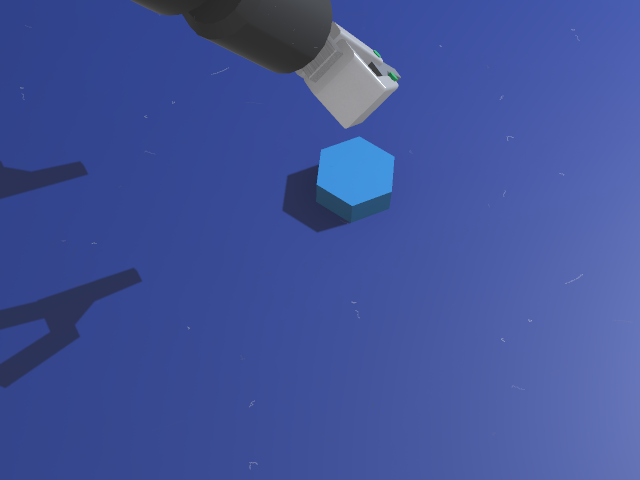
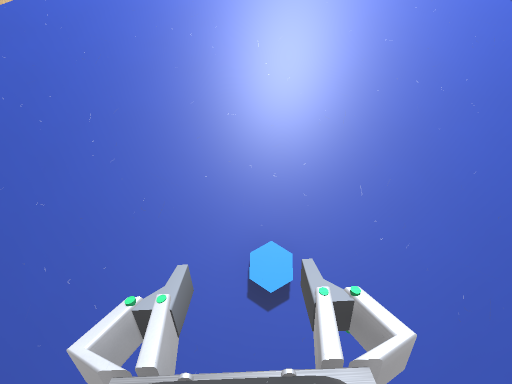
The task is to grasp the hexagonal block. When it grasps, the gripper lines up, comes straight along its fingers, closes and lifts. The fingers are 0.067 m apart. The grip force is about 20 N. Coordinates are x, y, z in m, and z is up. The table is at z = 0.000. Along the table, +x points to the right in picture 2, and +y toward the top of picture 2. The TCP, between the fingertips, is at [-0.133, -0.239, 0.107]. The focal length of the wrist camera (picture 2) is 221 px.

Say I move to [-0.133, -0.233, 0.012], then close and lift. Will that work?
No.
